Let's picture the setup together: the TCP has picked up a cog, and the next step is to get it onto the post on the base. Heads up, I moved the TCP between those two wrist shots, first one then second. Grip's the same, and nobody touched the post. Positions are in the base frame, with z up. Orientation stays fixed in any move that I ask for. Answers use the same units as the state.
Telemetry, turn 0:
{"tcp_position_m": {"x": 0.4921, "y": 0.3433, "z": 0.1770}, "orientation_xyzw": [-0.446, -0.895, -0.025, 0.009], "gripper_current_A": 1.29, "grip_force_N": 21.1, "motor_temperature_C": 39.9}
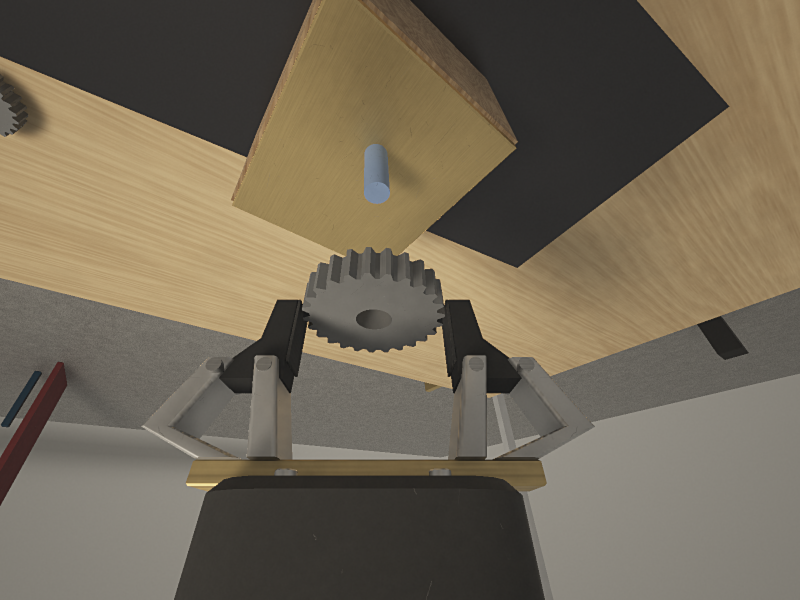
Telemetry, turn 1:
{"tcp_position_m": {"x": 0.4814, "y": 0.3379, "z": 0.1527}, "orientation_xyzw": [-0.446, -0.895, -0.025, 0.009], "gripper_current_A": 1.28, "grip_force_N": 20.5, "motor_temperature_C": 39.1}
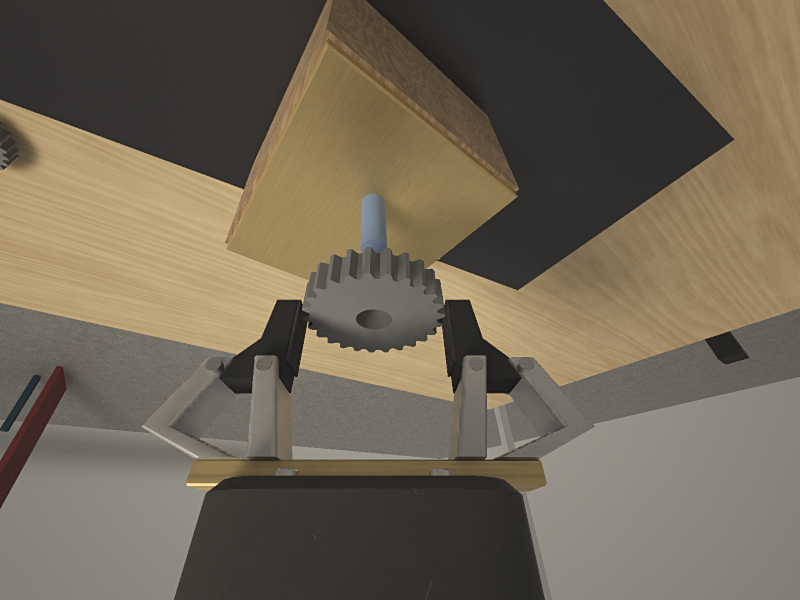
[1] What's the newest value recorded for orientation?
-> [-0.446, -0.895, -0.025, 0.009]
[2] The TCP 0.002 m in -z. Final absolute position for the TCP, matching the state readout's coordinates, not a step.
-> {"x": 0.4814, "y": 0.3379, "z": 0.1507}
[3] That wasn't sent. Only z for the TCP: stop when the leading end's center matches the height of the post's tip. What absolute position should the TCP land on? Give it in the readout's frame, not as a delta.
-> {"x": 0.4814, "y": 0.3379, "z": 0.1242}
